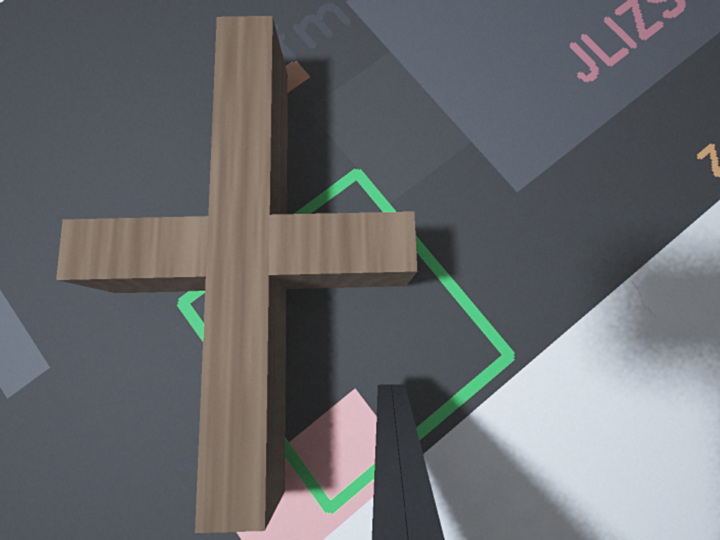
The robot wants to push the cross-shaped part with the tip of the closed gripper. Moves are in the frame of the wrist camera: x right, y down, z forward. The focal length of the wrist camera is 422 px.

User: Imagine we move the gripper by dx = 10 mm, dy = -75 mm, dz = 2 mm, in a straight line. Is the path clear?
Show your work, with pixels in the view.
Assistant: Path of the gripper's tip: (390, 392) to (421, 160)
Height above the table: 14 mm to 25 mm
After 36 mm, a finger hits the cross-shaped part at (393, 273).
Answer: No
